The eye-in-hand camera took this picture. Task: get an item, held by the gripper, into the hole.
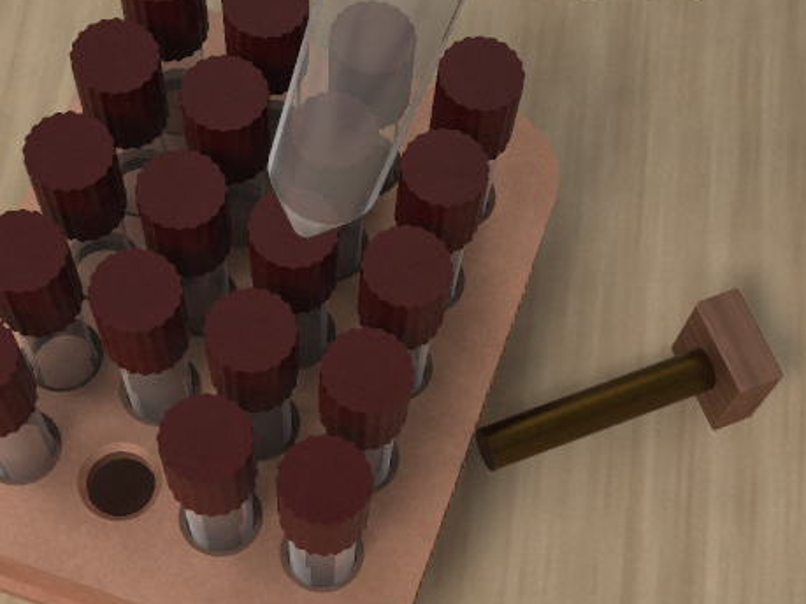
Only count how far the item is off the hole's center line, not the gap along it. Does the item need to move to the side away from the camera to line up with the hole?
Yes

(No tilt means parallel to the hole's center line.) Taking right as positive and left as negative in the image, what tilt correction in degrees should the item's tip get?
10°

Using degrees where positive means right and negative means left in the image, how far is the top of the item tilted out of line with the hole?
10°

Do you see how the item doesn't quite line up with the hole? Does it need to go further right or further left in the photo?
It needs to go further left.

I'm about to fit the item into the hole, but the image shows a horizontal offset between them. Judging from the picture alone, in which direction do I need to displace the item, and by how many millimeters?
Left, 26.9 mm.
